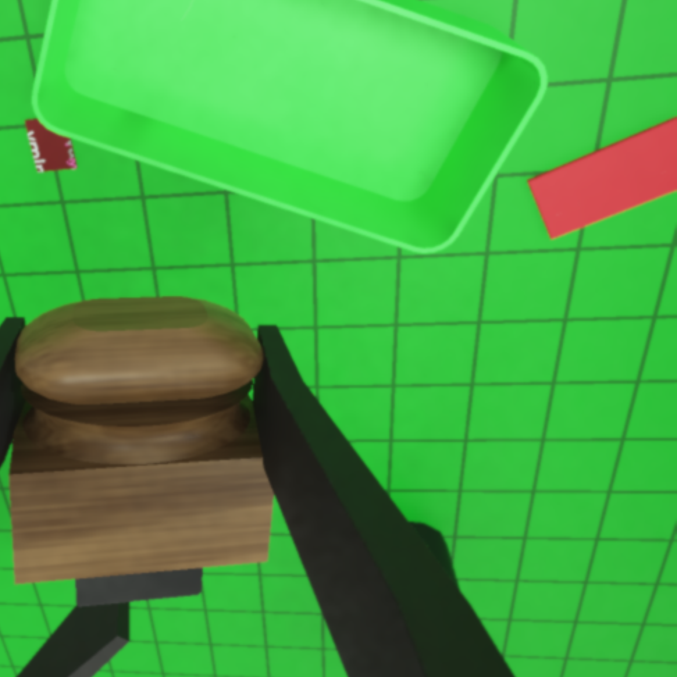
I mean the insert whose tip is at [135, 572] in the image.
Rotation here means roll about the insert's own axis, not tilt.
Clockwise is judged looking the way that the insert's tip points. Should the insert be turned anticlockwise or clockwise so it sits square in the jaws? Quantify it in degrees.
9° clockwise
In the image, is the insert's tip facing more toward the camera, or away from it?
Away
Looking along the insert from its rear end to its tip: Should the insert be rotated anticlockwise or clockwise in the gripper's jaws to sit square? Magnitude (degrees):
9° clockwise
